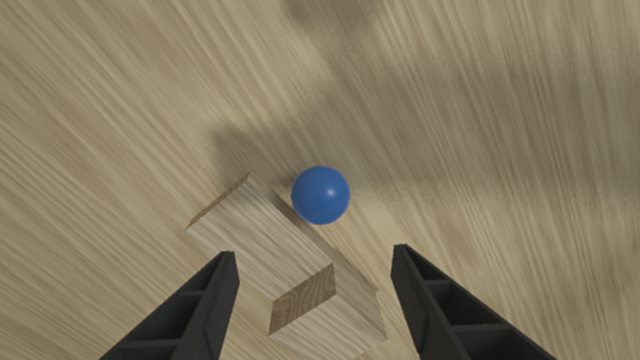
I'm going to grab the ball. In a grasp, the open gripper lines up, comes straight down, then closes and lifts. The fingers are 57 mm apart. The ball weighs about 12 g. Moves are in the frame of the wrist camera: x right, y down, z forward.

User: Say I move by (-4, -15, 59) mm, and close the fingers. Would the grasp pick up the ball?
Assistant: Yes.

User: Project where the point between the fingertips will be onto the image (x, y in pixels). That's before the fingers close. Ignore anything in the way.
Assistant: (310, 208)

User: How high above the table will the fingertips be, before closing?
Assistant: 19 mm
